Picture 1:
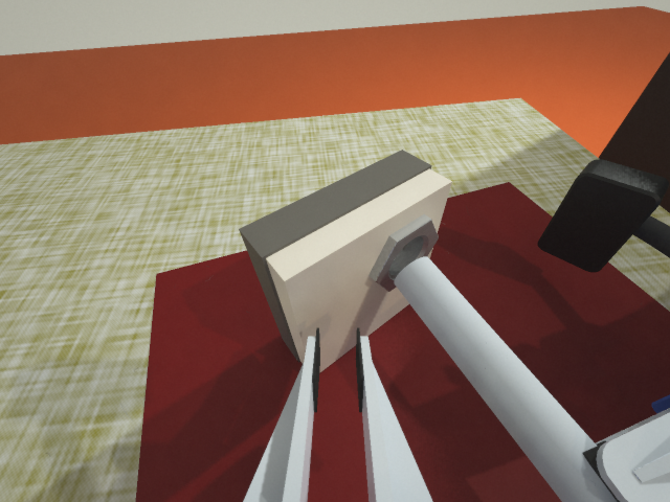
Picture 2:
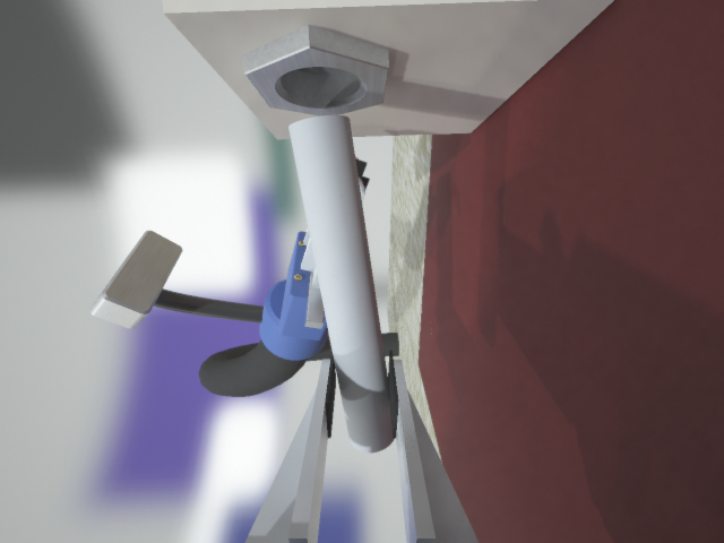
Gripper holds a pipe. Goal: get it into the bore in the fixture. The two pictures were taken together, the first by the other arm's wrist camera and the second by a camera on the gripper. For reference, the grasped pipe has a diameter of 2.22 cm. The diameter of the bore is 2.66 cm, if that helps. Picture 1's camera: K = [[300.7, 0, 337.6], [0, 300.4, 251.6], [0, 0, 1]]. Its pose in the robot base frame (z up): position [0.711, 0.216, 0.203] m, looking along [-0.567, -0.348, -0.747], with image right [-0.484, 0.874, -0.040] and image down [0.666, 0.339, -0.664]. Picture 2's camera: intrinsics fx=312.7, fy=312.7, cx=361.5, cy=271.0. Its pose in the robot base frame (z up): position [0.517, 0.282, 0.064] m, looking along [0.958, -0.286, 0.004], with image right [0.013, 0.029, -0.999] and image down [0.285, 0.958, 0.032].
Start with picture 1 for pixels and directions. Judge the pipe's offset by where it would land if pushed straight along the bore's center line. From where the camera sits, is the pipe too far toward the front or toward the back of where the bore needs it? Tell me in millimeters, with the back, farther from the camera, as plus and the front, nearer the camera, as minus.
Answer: -5.8 mm
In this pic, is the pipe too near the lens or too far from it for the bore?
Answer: Too near
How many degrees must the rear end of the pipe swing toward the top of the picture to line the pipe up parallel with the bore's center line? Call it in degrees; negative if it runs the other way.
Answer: 10.4
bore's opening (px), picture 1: [409, 258]
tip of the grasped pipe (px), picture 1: [411, 271]
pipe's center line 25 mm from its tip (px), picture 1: [443, 310]
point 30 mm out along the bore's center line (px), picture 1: [453, 293]
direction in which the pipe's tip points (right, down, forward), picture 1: [-0.49, -0.71, 0.50]
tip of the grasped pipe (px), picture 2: [319, 123]
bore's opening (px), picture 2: [321, 90]
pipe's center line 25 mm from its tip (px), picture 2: [331, 193]
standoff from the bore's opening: 8.1 mm
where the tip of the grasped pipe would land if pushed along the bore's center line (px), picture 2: [318, 99]
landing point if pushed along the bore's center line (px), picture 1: [400, 262]
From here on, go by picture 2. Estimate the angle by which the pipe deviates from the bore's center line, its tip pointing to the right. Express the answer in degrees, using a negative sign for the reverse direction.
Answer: -7.6
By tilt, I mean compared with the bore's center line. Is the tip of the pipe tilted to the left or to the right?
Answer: The tip is tilted to the left.
